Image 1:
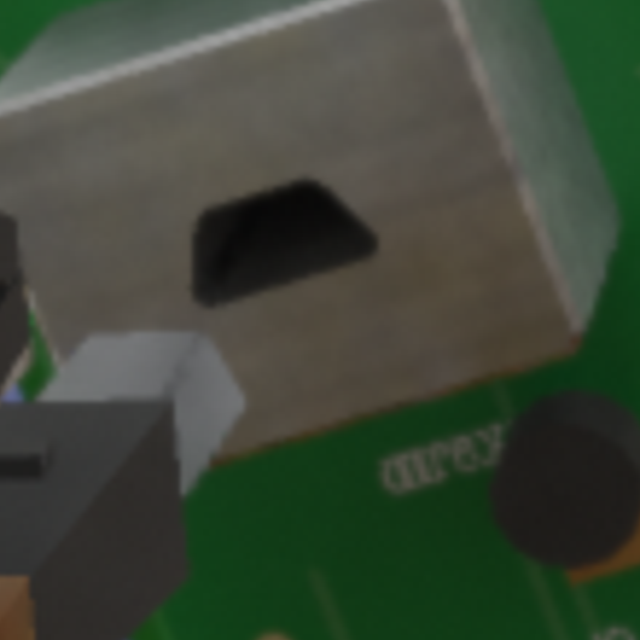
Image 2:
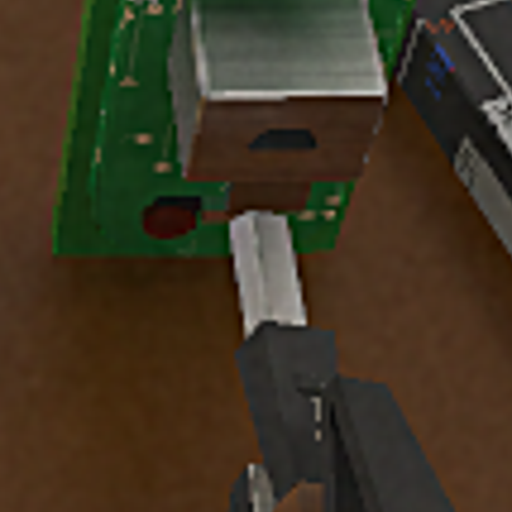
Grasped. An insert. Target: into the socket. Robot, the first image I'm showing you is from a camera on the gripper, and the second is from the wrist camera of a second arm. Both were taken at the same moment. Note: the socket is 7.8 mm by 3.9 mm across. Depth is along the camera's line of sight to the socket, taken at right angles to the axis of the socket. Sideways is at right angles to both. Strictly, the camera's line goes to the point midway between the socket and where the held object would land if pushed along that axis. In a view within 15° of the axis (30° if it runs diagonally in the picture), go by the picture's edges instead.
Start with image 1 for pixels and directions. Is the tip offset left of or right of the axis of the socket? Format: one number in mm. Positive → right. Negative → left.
-1

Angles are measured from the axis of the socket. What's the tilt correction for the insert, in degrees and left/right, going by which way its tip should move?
2° left

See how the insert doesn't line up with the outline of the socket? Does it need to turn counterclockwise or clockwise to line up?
counterclockwise

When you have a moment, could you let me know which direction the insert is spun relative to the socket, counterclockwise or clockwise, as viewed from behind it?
Clockwise

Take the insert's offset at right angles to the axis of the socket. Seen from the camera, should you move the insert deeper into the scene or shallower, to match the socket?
Shallower

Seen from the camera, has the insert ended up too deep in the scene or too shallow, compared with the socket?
Too deep

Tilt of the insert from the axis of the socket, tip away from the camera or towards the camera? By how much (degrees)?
Away, 1°
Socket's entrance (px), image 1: (272, 238)
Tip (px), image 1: (151, 370)
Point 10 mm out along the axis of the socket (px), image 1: (227, 314)
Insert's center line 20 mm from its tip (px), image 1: (26, 536)
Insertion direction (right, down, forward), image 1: [-0.04, -0.37, 0.93]
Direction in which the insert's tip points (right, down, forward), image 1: [-0.03, -0.33, 0.94]
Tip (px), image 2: (262, 221)
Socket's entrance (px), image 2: (284, 140)
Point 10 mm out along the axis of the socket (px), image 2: (298, 217)
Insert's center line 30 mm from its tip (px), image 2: (308, 475)
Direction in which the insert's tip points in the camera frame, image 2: [-0.07, -0.72, 0.69]
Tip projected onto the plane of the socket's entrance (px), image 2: (249, 147)
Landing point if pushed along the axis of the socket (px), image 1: (198, 294)
